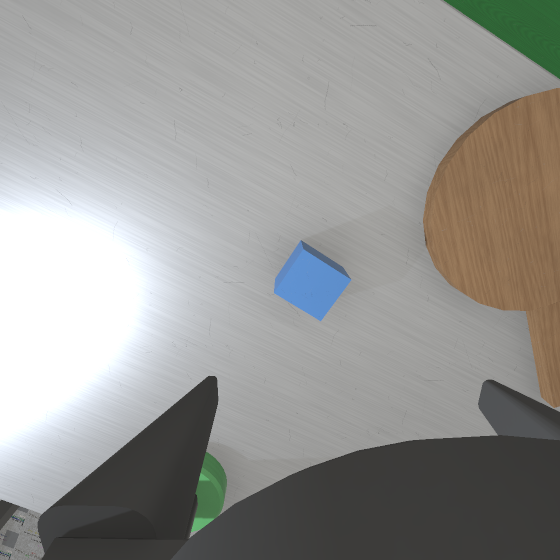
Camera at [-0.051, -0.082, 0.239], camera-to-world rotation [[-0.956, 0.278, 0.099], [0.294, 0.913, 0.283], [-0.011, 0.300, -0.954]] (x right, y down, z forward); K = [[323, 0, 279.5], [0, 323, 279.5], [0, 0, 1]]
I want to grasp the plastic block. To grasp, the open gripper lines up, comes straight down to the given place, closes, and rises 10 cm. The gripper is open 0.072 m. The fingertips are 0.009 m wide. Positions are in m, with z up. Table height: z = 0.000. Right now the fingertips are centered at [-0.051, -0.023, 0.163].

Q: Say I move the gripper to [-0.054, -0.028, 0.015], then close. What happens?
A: It slips out of the fingers as they lift.
